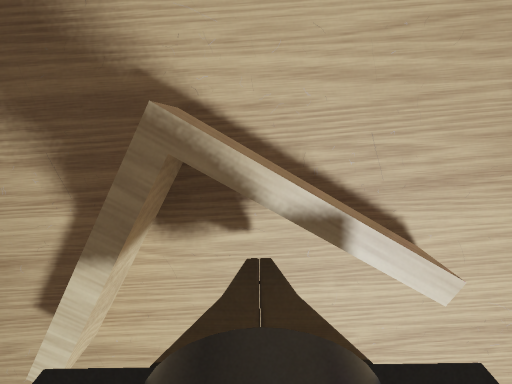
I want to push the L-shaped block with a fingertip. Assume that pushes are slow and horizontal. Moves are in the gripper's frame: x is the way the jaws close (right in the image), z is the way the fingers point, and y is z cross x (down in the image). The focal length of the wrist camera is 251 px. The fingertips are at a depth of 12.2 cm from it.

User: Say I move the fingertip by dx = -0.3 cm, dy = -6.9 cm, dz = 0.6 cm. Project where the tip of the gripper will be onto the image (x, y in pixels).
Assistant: (249, 112)

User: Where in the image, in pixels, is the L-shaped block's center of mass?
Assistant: (209, 230)

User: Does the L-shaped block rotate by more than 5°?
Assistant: Yes.

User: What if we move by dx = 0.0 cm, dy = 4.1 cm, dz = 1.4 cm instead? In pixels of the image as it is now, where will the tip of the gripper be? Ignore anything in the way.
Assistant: (259, 307)

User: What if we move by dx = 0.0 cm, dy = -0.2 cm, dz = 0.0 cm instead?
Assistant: (259, 259)
